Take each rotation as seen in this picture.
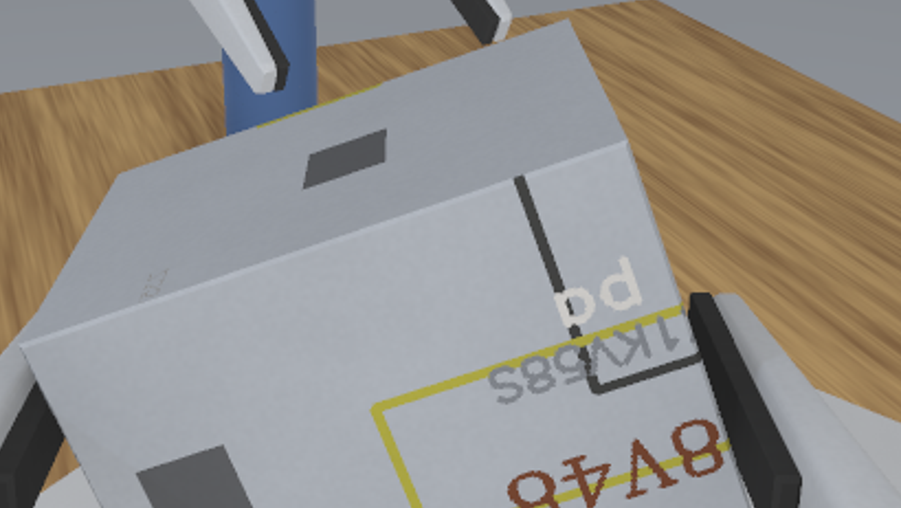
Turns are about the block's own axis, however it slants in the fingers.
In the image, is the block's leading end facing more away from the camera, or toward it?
away
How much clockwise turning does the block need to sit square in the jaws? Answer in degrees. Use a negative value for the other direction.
+21
